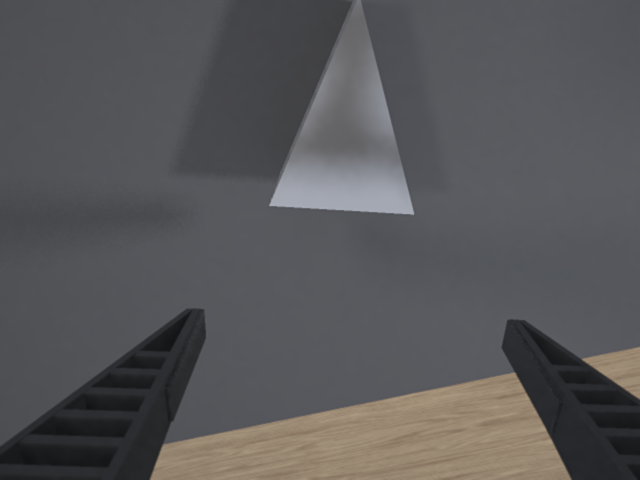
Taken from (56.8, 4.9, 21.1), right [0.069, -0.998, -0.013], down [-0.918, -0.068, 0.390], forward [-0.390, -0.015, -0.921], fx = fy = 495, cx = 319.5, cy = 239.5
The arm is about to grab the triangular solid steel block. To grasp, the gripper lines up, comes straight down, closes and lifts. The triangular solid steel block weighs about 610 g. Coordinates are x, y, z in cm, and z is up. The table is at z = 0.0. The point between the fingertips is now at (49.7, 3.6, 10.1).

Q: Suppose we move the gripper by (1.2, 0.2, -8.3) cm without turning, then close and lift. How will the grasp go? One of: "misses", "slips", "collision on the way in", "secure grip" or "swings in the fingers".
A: secure grip
